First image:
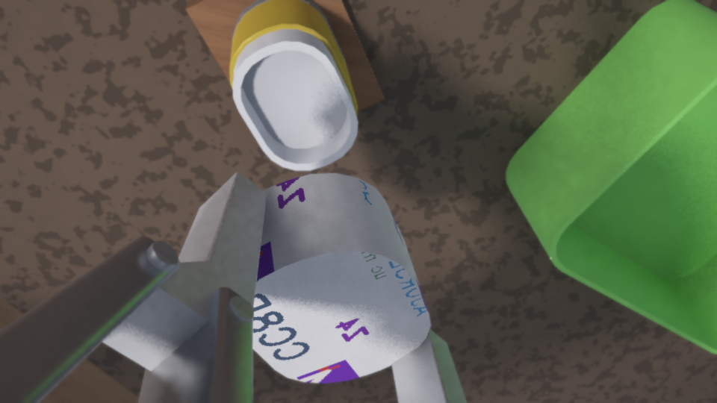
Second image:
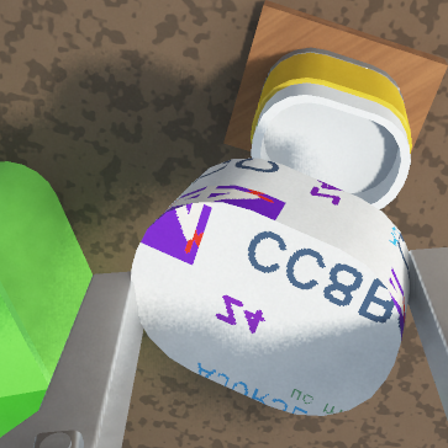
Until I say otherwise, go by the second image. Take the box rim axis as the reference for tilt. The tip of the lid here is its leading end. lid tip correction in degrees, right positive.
-10
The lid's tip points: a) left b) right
b
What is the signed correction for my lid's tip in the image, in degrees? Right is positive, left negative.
-10°
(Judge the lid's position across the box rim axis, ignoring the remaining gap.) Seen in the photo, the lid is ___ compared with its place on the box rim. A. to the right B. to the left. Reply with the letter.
B
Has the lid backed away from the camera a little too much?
No
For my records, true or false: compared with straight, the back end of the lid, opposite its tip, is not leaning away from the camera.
True
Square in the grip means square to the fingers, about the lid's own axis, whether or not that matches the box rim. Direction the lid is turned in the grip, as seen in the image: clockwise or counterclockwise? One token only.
clockwise
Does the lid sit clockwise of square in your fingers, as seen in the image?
Yes
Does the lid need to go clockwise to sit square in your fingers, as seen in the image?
No
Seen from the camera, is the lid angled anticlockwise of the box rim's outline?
No
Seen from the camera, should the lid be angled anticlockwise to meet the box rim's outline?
Yes
